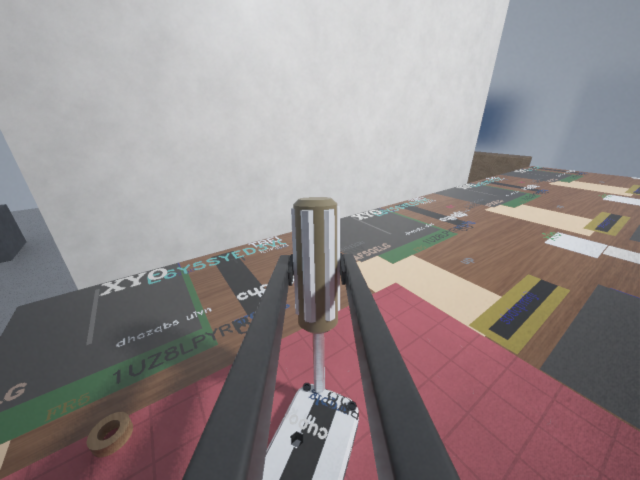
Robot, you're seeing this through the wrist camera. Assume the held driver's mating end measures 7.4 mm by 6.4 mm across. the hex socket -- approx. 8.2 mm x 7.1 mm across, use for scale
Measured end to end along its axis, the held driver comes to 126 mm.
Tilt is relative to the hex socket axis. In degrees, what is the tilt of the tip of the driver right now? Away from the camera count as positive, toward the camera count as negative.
-11°

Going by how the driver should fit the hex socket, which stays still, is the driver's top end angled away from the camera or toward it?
The top end is angled 11 degrees away from the camera.

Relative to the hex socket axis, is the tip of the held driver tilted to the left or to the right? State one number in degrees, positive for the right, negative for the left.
0

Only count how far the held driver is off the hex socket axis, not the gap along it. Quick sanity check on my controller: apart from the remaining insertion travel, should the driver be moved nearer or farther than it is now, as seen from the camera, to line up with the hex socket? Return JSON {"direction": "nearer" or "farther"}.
{"direction": "nearer"}

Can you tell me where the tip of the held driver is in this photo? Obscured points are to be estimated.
[319, 389]

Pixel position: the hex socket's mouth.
[296, 438]

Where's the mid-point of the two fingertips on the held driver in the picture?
[316, 259]

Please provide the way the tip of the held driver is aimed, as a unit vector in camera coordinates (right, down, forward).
[0.02, 0.97, 0.23]

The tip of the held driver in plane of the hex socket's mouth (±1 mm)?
yes

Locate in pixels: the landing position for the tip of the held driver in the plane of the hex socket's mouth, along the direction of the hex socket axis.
[319, 389]

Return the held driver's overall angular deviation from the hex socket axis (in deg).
11
